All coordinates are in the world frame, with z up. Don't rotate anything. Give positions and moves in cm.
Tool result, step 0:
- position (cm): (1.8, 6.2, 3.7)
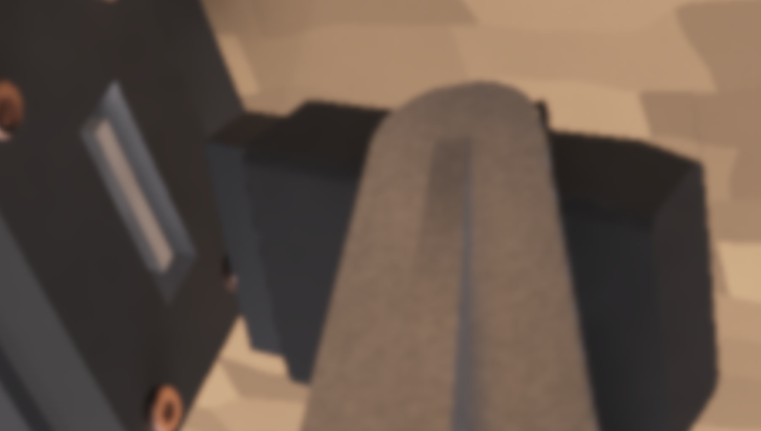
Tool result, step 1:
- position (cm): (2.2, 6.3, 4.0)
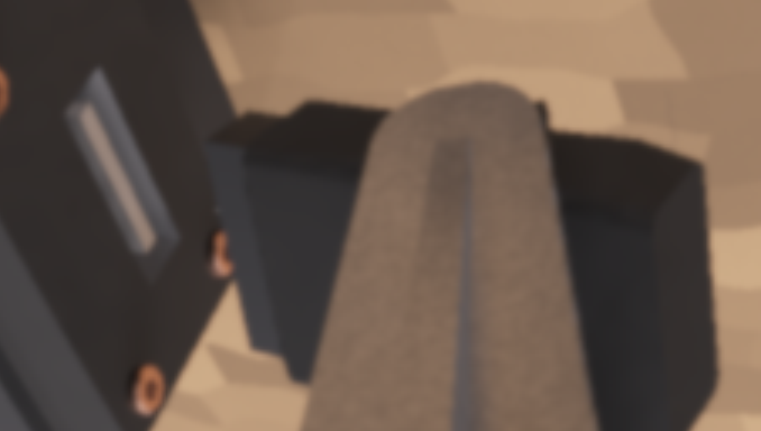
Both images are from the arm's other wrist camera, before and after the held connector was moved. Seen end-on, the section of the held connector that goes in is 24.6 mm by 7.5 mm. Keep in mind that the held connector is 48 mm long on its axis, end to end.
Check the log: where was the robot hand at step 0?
(1.8, 6.2, 3.7)
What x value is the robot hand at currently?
2.2
